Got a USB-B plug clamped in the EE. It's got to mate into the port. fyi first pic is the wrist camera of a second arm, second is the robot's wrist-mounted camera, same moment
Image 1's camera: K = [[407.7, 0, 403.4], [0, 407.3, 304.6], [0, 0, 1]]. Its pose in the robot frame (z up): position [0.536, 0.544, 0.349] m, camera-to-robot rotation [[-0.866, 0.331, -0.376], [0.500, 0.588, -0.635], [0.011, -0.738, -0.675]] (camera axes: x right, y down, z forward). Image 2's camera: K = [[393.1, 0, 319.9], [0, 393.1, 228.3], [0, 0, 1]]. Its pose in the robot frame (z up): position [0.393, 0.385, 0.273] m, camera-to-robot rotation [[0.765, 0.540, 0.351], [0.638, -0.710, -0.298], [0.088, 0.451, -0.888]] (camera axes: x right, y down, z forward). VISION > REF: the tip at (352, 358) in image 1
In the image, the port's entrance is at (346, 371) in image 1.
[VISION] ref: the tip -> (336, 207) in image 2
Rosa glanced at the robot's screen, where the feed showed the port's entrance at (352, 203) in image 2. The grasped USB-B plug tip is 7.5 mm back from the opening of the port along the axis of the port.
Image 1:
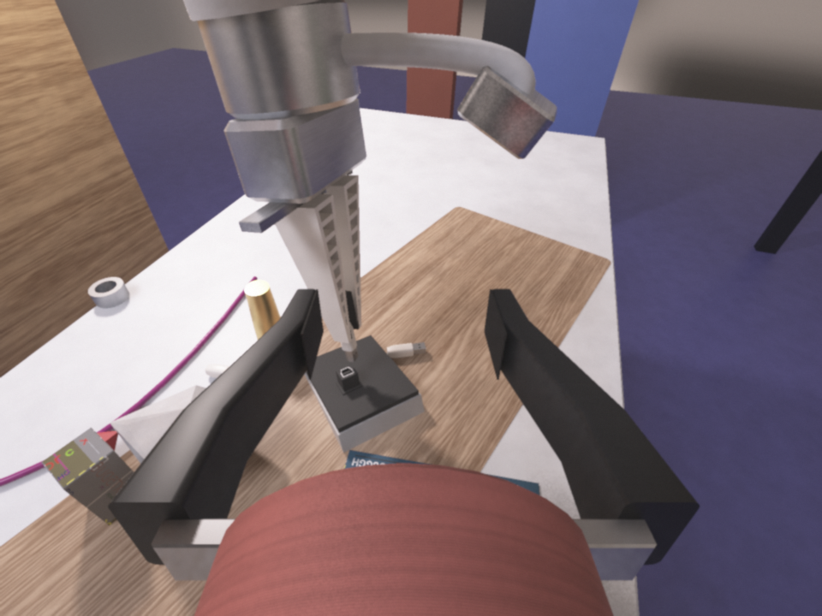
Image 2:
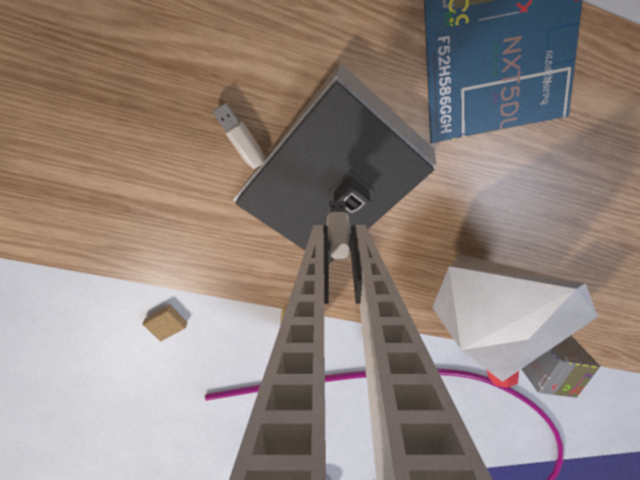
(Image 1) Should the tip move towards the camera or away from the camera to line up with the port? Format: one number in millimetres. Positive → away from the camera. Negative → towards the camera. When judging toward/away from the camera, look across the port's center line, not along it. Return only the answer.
-5

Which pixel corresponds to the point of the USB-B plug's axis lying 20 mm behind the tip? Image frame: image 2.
(338, 230)

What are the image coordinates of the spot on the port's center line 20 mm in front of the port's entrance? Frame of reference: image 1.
(342, 352)

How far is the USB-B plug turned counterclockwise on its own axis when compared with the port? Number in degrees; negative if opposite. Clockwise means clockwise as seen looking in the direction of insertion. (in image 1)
40

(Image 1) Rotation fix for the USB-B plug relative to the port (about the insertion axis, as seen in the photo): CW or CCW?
CW

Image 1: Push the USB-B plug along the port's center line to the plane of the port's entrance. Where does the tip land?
(353, 365)

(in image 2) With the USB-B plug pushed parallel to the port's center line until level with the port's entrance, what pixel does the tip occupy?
(336, 199)

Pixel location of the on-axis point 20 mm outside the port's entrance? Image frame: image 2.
(354, 225)

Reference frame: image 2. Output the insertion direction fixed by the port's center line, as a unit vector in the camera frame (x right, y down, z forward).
[0.02, -0.57, 0.82]

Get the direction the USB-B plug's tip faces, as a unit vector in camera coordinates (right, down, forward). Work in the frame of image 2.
[0.00, -0.58, 0.81]

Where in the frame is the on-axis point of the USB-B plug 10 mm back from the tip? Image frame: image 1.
(350, 349)

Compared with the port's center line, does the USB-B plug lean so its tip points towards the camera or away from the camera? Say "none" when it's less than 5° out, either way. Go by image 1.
none
